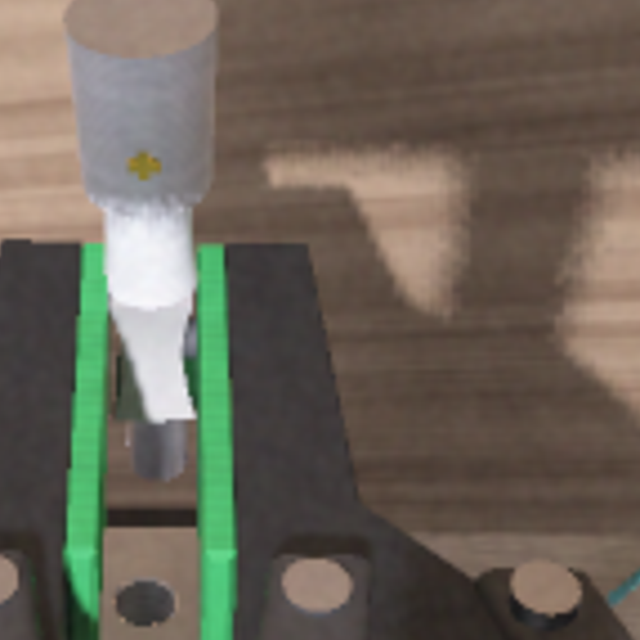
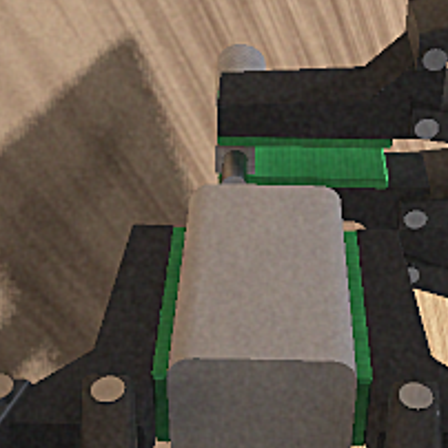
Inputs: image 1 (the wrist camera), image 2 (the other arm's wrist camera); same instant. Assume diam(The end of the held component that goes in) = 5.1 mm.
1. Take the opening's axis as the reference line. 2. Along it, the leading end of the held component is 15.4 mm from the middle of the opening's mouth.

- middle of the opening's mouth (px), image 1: [145, 601]
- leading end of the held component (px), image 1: [158, 461]
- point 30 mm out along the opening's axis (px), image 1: [147, 348]
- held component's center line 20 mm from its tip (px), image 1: [151, 282]
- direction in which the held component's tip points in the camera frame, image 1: [0.03, 0.86, 0.51]
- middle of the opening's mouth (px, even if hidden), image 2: [241, 231]
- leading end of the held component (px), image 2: [233, 186]
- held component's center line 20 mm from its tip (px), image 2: [237, 128]
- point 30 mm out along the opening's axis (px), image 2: [245, 141]
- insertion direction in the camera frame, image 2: [-0.02, 0.53, -0.85]
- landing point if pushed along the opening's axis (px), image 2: [230, 235]
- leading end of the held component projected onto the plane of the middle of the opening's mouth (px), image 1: [156, 584]
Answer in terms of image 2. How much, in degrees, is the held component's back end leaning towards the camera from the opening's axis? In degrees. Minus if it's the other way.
2
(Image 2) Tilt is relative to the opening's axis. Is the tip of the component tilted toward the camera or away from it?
away
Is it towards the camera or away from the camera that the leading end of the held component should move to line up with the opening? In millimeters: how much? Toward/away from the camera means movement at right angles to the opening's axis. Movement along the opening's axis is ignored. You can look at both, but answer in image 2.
1.1 mm towards
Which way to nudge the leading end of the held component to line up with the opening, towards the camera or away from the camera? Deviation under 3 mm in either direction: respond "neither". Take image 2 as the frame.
neither
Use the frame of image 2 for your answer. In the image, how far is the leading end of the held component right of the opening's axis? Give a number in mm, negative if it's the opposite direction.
-1.9
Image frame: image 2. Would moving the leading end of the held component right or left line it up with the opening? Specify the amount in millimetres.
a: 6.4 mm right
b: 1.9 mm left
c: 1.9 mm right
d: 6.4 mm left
c
